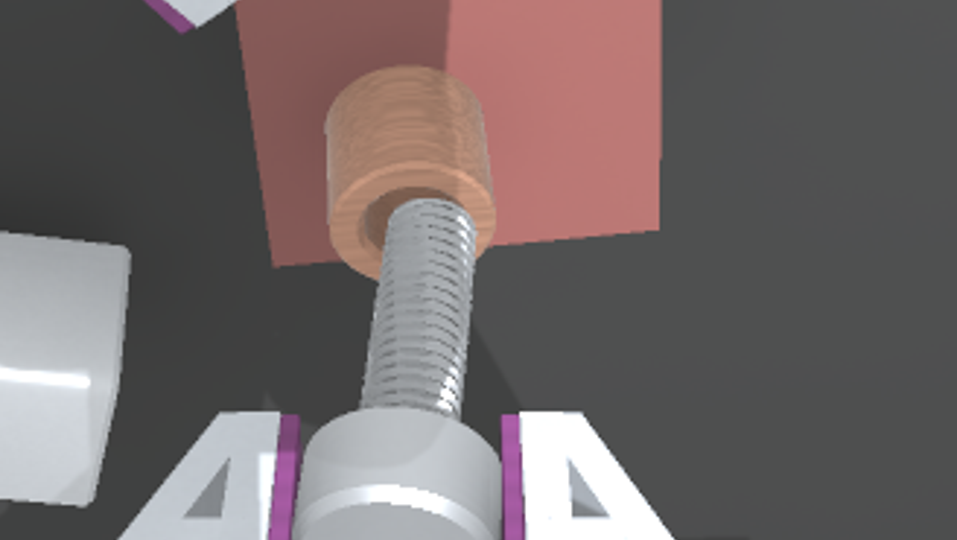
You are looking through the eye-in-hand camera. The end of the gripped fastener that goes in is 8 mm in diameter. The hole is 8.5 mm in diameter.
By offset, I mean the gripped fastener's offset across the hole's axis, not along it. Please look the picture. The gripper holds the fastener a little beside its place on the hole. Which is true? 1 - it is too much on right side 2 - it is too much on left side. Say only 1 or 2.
1

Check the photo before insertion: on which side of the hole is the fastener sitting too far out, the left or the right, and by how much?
The right, 2 mm

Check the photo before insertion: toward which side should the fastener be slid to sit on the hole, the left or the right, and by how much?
The left, 2 mm

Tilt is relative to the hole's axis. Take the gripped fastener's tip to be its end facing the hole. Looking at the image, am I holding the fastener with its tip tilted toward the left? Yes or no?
No
